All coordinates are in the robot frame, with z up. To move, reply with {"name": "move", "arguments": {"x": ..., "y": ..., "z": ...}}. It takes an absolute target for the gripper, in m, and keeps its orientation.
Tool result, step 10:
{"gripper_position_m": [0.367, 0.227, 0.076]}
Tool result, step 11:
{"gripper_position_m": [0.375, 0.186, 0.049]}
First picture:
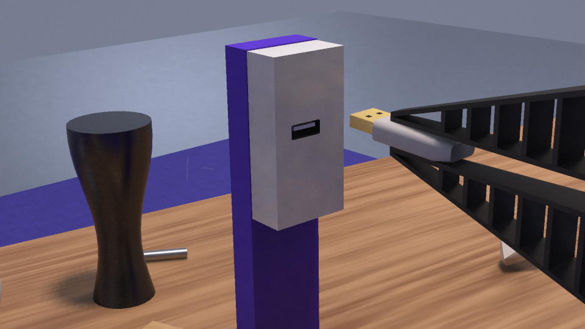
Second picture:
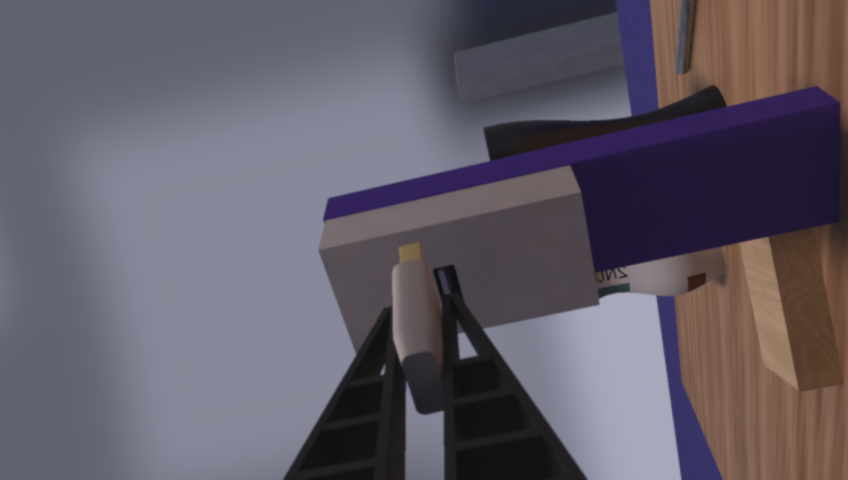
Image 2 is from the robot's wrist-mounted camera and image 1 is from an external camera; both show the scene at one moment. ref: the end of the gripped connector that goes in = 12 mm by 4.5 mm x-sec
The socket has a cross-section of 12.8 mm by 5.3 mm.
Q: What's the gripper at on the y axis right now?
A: 0.186
